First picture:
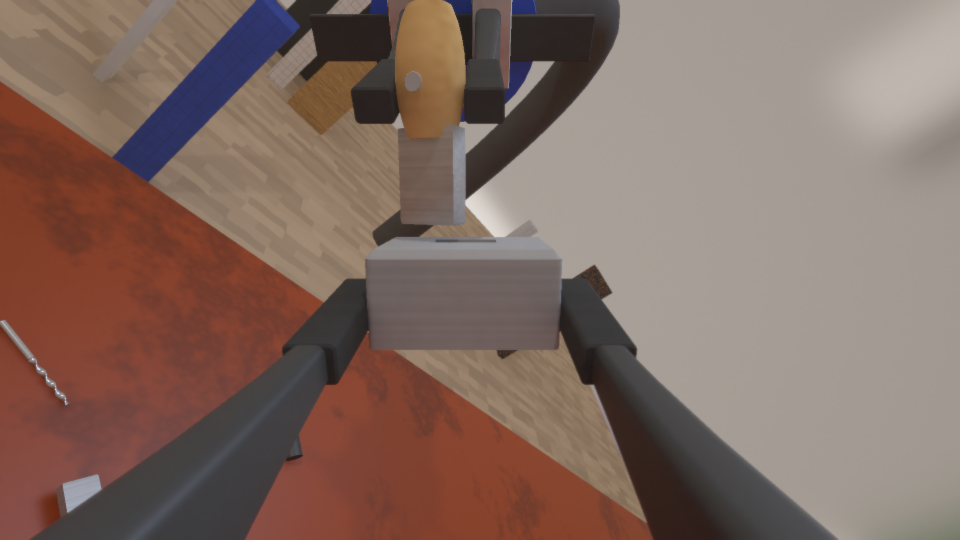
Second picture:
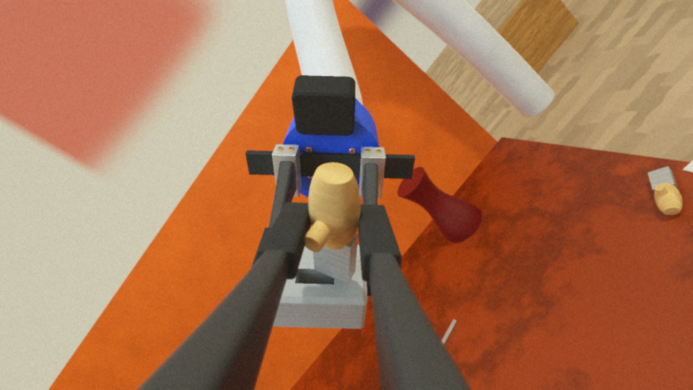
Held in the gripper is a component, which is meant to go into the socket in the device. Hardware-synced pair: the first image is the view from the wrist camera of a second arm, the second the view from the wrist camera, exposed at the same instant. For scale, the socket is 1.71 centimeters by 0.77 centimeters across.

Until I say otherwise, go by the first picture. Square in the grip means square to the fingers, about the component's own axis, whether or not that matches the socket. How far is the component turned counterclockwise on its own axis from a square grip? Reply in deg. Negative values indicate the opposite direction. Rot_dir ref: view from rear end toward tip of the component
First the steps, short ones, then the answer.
Across its tip, its midline runs from (409, 223) to (458, 224)
Square in the fingers, that would run from (404, 223) to (461, 223)
So it's rolled about 24° clockwise
Final answer: -24
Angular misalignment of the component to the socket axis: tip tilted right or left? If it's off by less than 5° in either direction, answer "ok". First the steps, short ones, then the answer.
Tip at (433, 223)
50 mm back along its center line: (429, 25)
If it were straight, that would be at (429, 25)
The difference has a component of 0.0 px right
At about 3.98 px/mm, that's 0.0 / 3.98 = 0.0 mm
Its rear end leans asin(0.0 / 50) = 0° that way
Final answer: ok
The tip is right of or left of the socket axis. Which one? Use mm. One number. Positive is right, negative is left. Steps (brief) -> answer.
Tip at (433, 223), socket at (465, 240)
Gap along the axis ≈ 4.7 mm
Pushed straight in, it lands at (433, 240)
Its miss has a component of 31.5 px left
Scale that way ≈ 3.64 px/mm
Offset = 31.5 / 3.64 = 8.7 mm
Final answer: -8.7
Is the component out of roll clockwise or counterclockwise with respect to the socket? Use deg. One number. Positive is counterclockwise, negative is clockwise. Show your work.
Across its tip, its midline runs from (409, 223) to (458, 224)
Matched to the socket, that would run from (404, 223) to (461, 223)
So it's rolled about 24° clockwise
Final answer: -24
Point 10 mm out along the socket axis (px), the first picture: (464, 204)
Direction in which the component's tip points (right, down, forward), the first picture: [0.00, 0.98, 0.18]
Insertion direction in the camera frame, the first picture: [0.00, 0.98, 0.18]
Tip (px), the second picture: (334, 271)
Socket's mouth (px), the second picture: (315, 276)
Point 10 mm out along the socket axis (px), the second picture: (314, 262)
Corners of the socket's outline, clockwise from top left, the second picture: (297, 268), (334, 269), (334, 284), (294, 283)
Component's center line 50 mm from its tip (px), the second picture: (334, 182)
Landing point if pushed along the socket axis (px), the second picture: (334, 277)
